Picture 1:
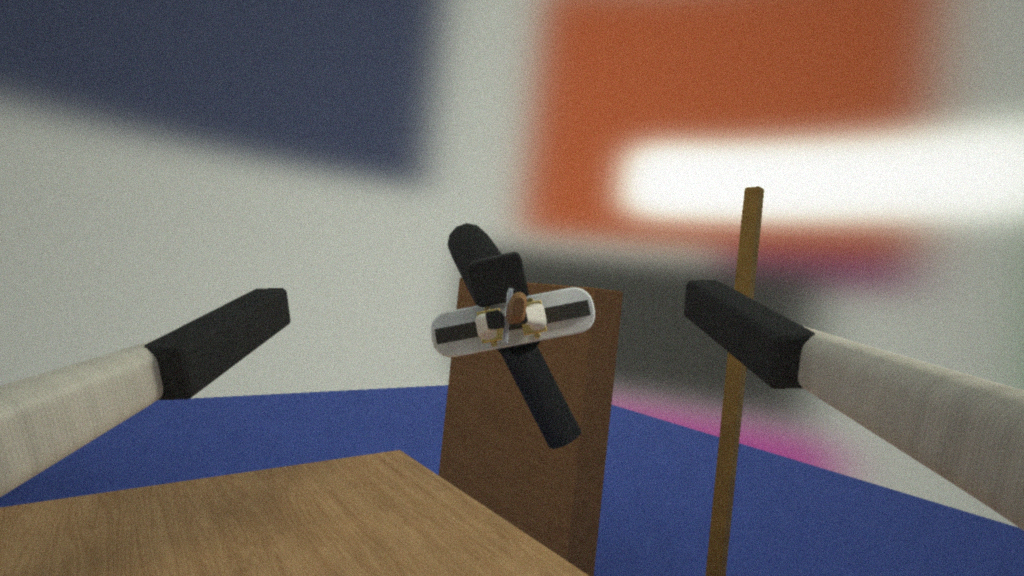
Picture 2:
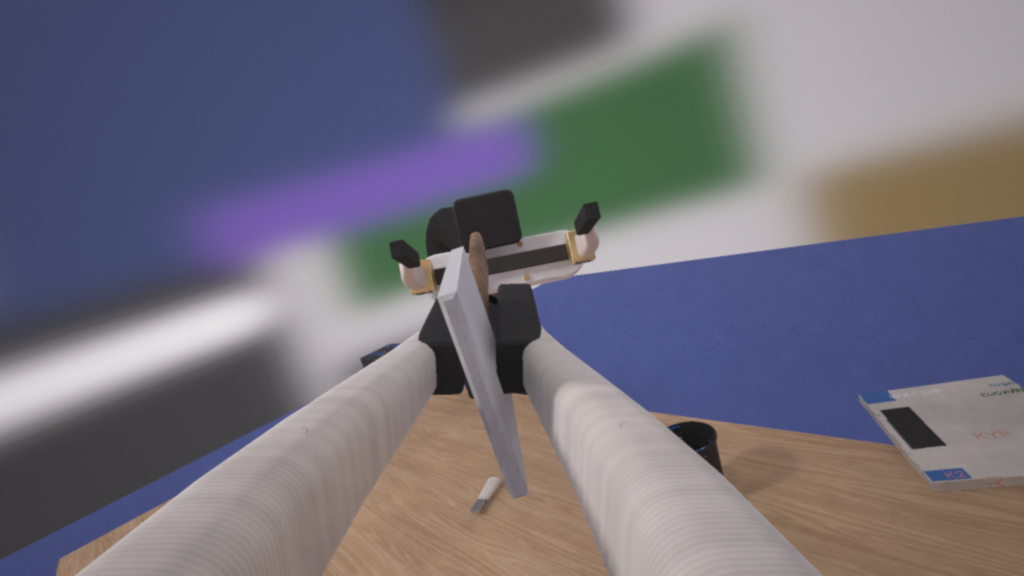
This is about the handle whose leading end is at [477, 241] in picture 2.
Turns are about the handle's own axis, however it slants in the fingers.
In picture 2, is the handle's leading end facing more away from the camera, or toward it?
Away
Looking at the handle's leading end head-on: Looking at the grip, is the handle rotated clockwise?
Yes
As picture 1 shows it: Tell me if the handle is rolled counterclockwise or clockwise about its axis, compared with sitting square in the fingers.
Clockwise
